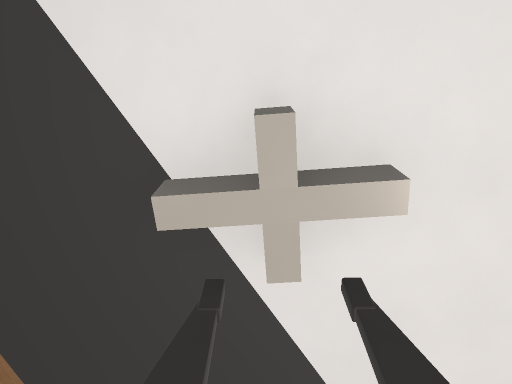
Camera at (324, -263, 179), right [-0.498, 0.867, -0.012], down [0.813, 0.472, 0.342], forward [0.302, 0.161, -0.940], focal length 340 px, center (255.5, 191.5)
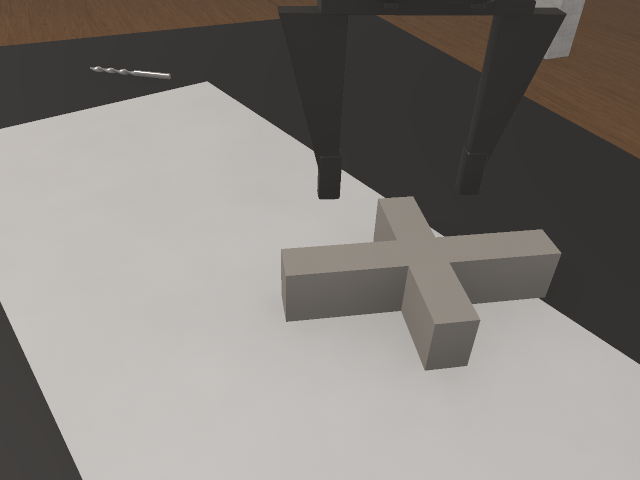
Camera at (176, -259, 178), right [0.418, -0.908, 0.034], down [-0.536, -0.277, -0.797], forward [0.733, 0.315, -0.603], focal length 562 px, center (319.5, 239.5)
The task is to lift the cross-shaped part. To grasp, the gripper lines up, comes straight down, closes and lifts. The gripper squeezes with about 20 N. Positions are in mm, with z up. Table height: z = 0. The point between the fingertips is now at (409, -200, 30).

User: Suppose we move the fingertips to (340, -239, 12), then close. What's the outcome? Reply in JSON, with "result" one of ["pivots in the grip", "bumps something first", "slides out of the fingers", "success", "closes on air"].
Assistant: {"result": "success"}

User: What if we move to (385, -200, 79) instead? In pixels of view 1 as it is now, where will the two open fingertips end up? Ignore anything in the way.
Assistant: (242, 319) and (410, 317)

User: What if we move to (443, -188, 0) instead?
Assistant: (220, 303) and (315, 302)
